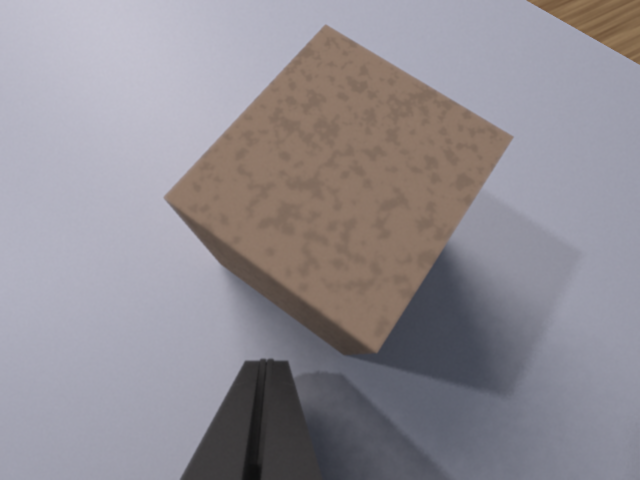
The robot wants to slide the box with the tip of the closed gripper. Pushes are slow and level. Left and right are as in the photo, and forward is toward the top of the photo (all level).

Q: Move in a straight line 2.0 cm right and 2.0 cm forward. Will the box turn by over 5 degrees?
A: Yes

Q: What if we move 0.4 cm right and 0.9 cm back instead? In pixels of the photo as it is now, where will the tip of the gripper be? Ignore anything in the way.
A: (280, 405)

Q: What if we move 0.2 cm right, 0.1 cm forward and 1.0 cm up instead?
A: (273, 369)
